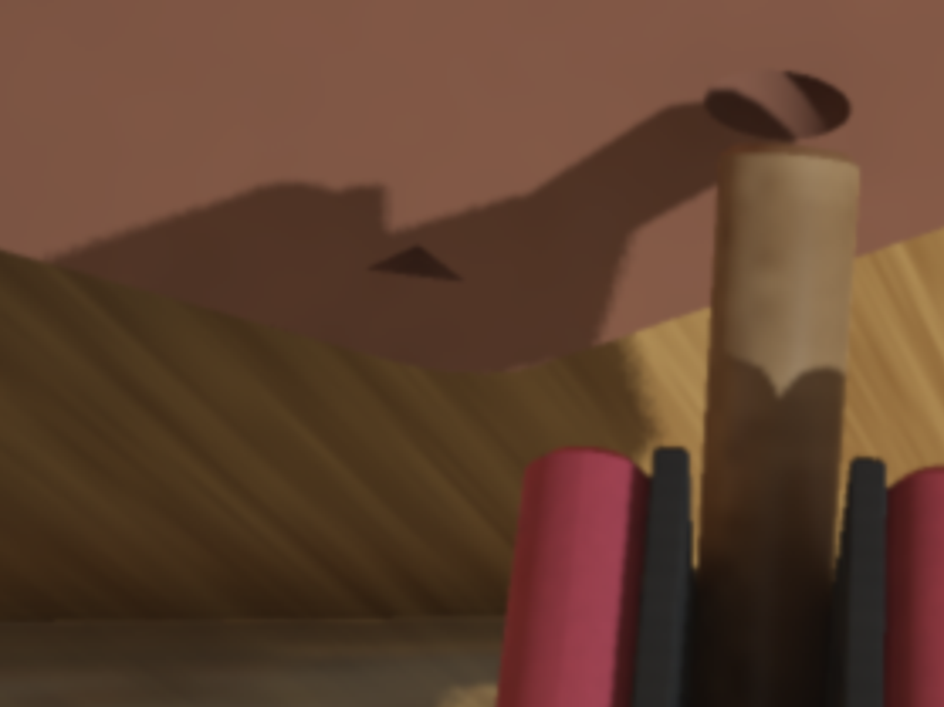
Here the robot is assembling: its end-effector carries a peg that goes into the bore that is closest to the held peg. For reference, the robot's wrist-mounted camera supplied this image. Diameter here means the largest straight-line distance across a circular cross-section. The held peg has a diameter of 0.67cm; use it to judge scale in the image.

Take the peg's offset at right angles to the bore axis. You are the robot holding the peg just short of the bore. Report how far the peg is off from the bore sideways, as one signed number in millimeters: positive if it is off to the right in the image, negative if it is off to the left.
+0.7 mm
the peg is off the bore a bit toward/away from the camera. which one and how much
toward, 1.0 mm
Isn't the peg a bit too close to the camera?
Yes
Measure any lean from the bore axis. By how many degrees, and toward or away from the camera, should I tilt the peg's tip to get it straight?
19 degrees, away from the camera.
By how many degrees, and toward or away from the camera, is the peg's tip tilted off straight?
19 degrees, toward the camera.
